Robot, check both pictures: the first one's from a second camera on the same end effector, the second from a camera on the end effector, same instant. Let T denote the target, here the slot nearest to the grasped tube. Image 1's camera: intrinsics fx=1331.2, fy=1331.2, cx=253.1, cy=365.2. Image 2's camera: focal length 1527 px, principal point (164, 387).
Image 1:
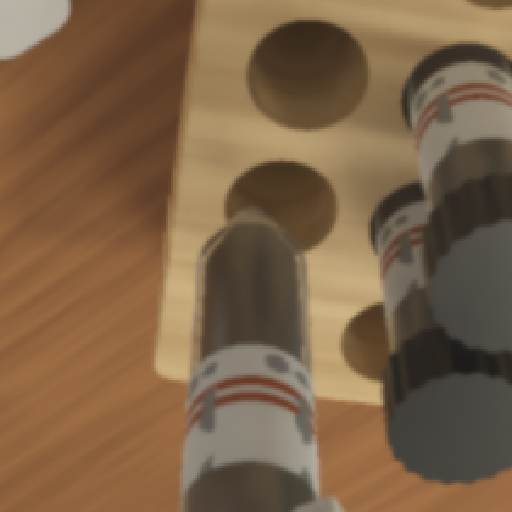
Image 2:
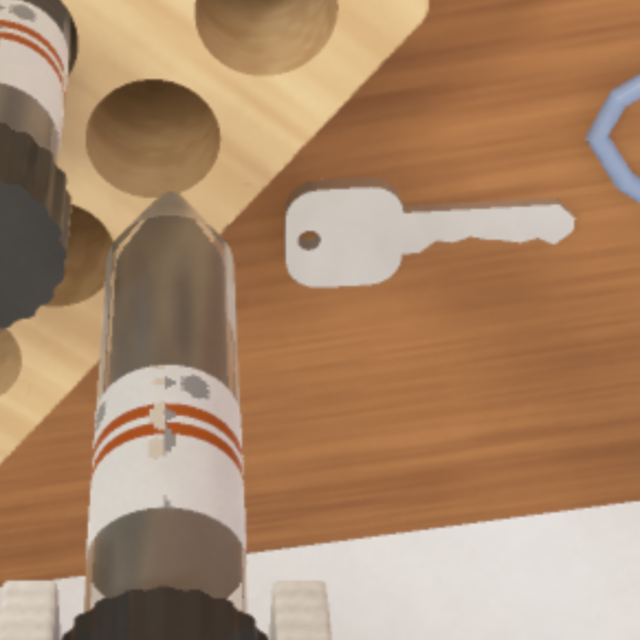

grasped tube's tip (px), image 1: (251, 217)
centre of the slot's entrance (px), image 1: (281, 210)
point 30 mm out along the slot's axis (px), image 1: (284, 323)
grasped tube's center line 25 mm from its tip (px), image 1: (251, 311)
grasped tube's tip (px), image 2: (170, 204)
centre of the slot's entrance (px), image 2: (152, 140)
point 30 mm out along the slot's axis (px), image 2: (151, 266)
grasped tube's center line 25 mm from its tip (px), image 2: (169, 319)
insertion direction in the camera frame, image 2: [0.00, -0.63, 0.78]
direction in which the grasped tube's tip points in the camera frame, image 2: [0.01, -0.65, 0.76]
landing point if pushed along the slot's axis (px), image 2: (170, 174)
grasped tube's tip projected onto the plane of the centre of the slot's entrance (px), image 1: (251, 191)
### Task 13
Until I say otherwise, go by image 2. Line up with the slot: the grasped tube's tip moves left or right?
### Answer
left
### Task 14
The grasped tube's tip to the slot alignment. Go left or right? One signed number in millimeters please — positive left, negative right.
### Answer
2
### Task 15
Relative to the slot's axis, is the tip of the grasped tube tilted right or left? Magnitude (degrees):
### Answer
0.6 degrees right
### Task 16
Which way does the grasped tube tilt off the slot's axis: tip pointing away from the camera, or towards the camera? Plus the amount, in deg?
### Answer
1.3 degrees towards
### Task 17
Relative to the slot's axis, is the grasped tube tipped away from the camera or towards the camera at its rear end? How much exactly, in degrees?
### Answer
1.3 degrees away
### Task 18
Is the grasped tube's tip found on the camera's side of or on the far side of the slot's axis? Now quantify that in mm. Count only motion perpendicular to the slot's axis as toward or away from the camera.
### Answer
5 mm to the far side
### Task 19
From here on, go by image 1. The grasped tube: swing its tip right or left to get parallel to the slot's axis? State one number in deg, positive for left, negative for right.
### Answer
0.1
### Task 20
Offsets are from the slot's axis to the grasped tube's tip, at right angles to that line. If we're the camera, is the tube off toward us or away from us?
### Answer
toward us
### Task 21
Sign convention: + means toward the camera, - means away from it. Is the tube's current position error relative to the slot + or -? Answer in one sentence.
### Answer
The error is +.
